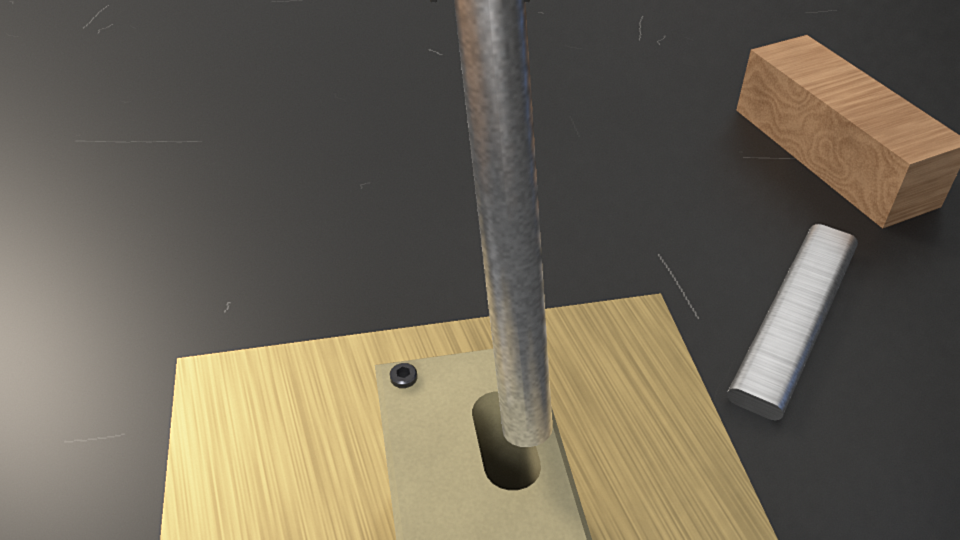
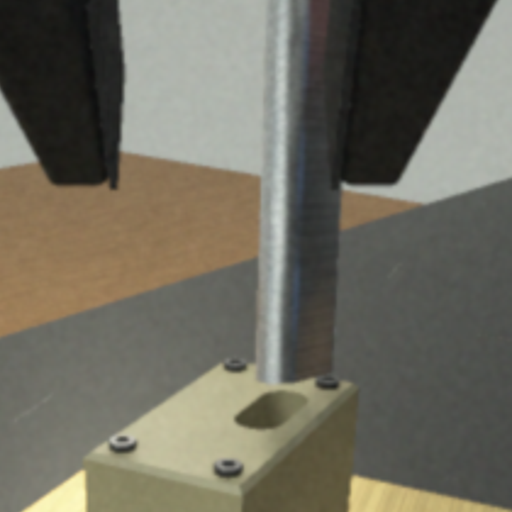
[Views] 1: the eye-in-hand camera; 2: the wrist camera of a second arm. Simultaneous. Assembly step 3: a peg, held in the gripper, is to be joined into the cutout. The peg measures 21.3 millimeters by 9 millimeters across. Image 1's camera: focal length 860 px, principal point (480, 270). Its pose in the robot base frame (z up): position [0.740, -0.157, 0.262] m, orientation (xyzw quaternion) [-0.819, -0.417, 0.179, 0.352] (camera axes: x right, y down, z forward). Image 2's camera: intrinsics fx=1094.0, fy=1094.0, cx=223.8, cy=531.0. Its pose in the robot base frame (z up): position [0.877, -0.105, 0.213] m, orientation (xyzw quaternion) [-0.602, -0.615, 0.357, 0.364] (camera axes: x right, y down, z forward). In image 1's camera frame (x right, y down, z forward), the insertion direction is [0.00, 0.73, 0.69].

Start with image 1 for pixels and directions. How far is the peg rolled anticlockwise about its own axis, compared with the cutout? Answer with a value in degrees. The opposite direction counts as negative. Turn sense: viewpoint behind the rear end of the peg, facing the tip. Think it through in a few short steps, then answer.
Across its tip, its midline runs from (501, 405) to (550, 402)
Matched to the cutout, that would run from (502, 408) to (549, 399)
So it's rolled about 10° clockwise
Final answer: -10

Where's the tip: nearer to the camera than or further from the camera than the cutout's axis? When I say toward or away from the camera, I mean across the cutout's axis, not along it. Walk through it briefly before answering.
Image 1: tip at (526, 403), cutout at (505, 438)
Image 2: tip at (294, 375), cutout at (271, 409)
Let g be the gap along the axis, d the offset away from image 1's camera, and s the offset to the right in image 1
s ≈ 3.6 mm
In image 1 it looks 6.5 mm out along the axis: 0.58 g + 0.81 d - 0.02 s = 6.5
In image 2 it looks 7.1 mm out along the axis: 0.93 g + 0.3 d - 0.23 s = 7.1
Solving: g = 7.7 mm, d = 2.6 mm
Final answer: Further

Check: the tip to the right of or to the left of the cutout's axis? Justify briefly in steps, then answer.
Tip at (526, 403), cutout at (505, 438)
Gap along the axis ≈ 7.7 mm
Pushed straight in, it lands at (524, 428)
Its miss has a component of 18.7 px to the right
Scale that way ≈ 5.25 px/mm
Offset = 18.7 / 5.25 = 3.6 mm
Final answer: Right

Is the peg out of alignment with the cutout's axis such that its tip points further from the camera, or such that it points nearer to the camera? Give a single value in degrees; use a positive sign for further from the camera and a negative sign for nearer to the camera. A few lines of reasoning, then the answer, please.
If it were straight, the peg would be seen about 38° from end-on
It's seen about 45° from end-on
Its rear end leans 45 - 38 = 7° further from the camera, so its tip points nearer to the camera
Final answer: -7
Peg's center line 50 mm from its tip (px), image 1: (505, 167)
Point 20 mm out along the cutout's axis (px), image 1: (507, 370)
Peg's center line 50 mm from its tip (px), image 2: (305, 113)
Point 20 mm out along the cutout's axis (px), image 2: (275, 316)
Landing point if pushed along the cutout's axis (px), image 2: (292, 410)
